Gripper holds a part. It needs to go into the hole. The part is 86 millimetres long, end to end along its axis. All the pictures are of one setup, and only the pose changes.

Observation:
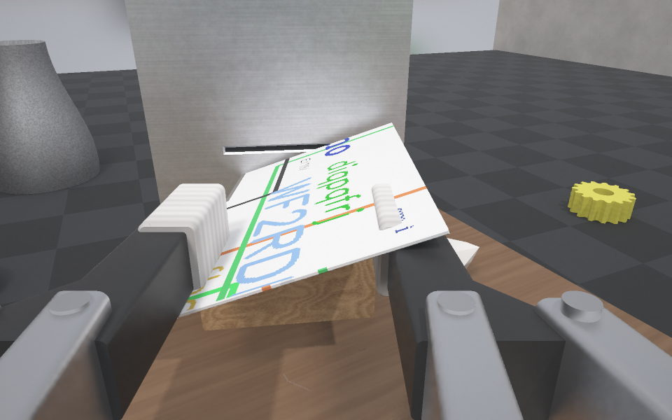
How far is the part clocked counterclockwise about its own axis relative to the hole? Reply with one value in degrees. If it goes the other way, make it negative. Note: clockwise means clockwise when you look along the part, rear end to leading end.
19
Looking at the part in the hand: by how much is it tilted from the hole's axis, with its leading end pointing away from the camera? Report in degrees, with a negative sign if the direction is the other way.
5
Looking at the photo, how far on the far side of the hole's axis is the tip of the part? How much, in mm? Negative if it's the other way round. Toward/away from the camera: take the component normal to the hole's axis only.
1
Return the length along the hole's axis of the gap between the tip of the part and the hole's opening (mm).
3 mm

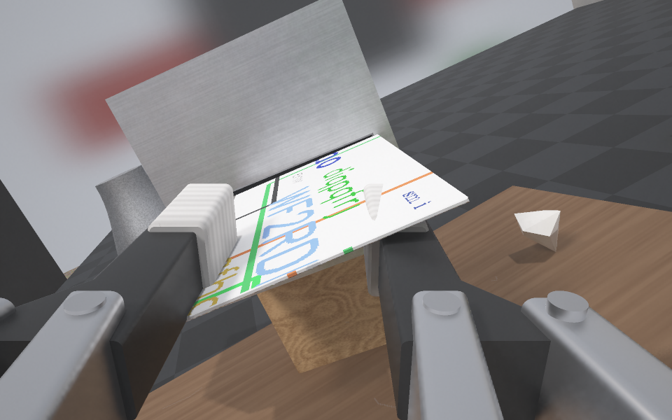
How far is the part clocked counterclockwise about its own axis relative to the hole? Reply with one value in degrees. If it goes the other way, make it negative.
0
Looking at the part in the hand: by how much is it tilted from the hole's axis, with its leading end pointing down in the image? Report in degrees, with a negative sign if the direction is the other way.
3
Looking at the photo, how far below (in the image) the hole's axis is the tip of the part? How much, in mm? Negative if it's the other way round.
-1
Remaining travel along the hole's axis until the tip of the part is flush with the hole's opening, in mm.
Hard to tell from nearly end-on: about 0 to 13 mm. A side view would settle it.

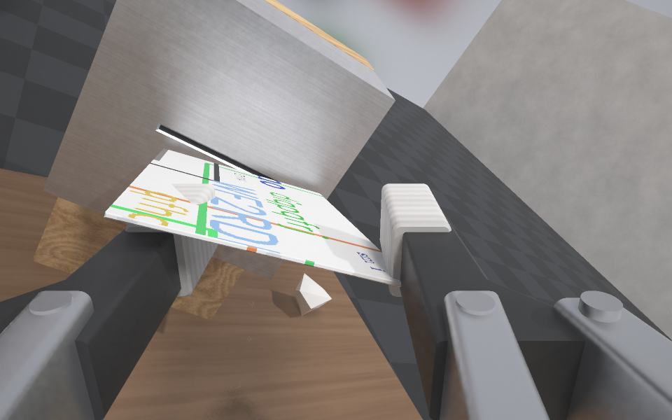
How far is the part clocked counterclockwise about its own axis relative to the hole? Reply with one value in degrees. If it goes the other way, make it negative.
11
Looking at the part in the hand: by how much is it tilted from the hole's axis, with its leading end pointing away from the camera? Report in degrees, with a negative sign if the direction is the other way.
18
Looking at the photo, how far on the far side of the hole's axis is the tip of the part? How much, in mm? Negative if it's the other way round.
1
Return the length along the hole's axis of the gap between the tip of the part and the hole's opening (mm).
3 mm

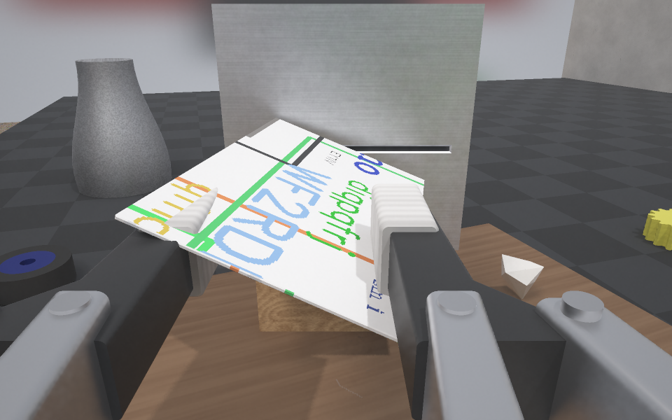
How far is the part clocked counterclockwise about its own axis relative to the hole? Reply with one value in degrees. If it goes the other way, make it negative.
-20
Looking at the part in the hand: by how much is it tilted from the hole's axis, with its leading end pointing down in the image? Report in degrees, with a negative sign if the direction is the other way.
0
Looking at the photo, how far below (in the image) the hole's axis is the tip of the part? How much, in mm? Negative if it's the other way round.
-1
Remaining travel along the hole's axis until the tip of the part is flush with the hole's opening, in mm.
Hard to tell from nearly end-on: about 0 to 16 mm. A side view would settle it.

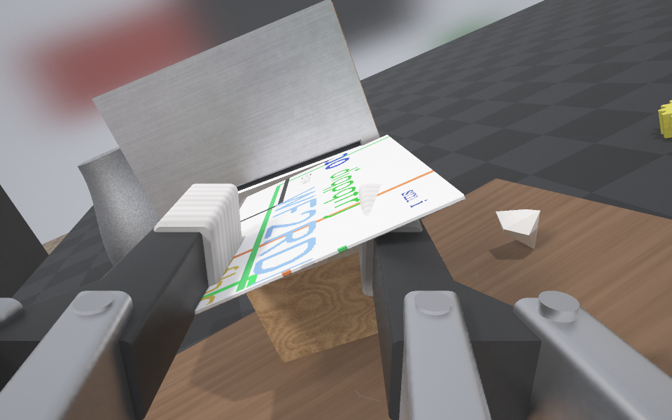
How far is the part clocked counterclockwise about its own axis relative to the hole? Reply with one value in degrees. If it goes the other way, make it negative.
3
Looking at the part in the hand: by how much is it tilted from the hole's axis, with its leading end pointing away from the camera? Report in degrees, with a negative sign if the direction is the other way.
7
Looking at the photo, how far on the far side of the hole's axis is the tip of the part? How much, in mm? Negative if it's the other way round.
-5
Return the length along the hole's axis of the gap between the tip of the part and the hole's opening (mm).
5 mm

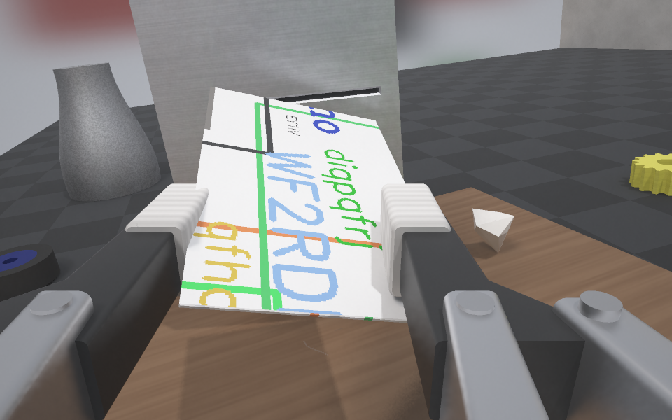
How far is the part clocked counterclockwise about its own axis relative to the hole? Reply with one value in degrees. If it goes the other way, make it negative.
-21
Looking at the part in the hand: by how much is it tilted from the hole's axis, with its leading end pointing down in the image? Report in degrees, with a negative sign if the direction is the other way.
-16
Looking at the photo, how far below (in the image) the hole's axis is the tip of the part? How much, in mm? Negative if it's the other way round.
0
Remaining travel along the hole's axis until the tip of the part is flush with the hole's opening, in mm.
Hard to tell from nearly end-on: about 7 to 24 mm. A side view would settle it.

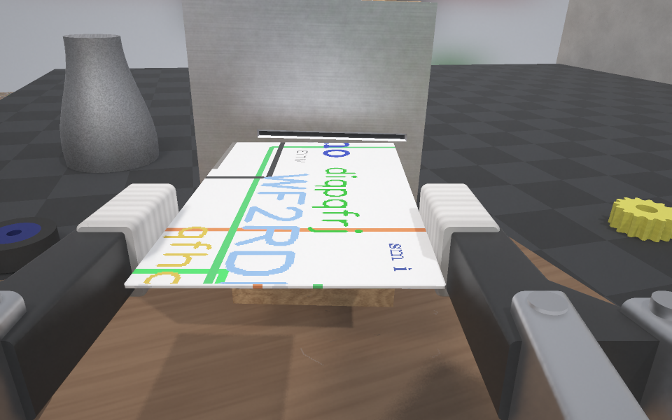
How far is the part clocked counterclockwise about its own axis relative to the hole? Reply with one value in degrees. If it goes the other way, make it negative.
2
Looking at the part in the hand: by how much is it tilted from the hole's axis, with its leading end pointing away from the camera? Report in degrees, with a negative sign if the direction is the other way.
0
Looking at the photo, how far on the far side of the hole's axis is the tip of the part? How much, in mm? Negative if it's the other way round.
-1
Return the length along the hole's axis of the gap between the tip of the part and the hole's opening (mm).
19 mm

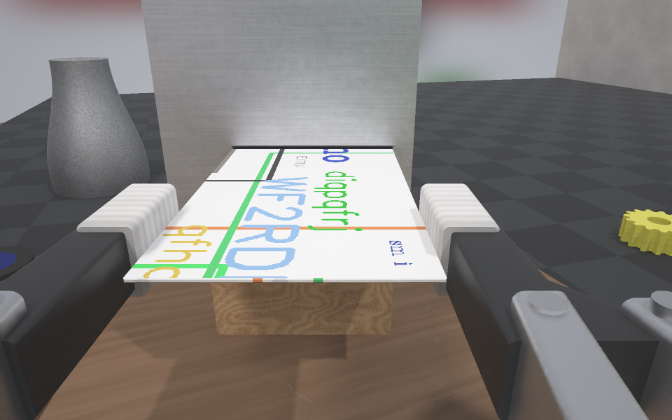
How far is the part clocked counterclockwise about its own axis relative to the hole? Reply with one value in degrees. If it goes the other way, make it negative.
0
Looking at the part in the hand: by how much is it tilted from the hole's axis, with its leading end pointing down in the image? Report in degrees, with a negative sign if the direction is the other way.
0
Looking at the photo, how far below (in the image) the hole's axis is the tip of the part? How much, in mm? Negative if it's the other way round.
0
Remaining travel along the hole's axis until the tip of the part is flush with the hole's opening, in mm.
Hard to tell from nearly end-on: about 0 to 11 mm. A side view would settle it.
